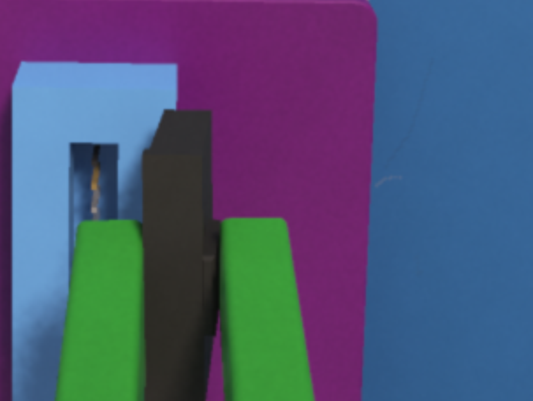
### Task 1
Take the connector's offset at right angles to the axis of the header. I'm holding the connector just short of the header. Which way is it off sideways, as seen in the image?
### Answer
Right.
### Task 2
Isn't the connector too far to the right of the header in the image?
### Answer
Yes
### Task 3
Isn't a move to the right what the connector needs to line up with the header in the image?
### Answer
No
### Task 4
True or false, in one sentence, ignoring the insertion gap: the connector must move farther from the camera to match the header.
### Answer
True, it must move farther from the camera.
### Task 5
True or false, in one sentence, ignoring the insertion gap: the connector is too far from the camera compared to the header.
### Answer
False, it is not too far from the camera.
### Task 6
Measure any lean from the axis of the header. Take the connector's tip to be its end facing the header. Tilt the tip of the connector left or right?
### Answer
Left
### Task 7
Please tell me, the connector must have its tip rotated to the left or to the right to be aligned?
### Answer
To the left.
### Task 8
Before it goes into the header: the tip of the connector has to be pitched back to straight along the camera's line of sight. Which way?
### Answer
Toward the lens
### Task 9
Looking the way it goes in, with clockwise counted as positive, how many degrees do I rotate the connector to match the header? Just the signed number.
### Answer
+2
